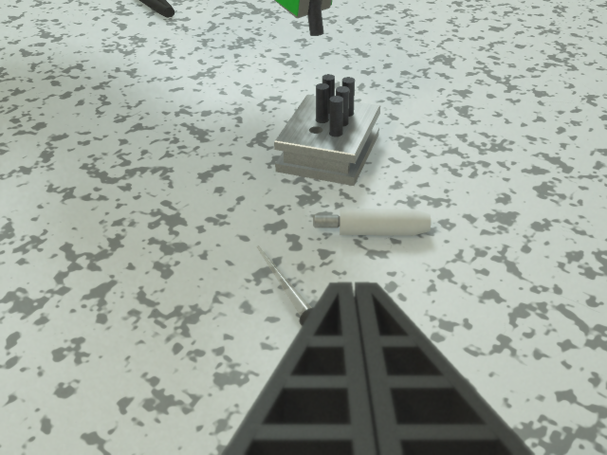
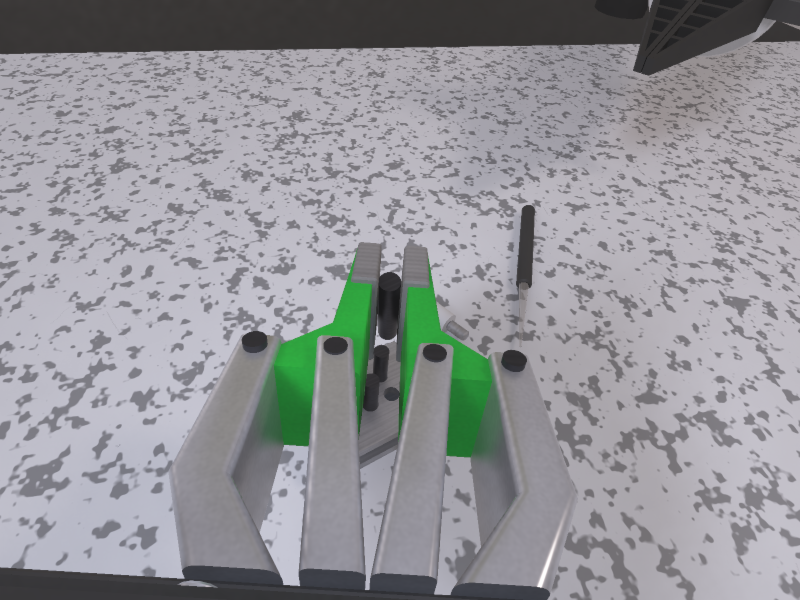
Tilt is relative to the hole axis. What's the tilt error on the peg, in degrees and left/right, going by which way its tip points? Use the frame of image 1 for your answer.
7° right
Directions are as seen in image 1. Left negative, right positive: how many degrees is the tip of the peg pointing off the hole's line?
7°
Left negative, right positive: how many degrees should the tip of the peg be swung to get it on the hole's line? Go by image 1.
-7°
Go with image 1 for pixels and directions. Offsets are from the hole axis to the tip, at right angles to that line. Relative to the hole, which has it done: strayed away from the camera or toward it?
away
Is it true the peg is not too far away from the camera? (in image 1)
No
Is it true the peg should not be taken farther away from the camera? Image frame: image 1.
Yes
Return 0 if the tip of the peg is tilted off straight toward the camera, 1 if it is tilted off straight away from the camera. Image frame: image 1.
0
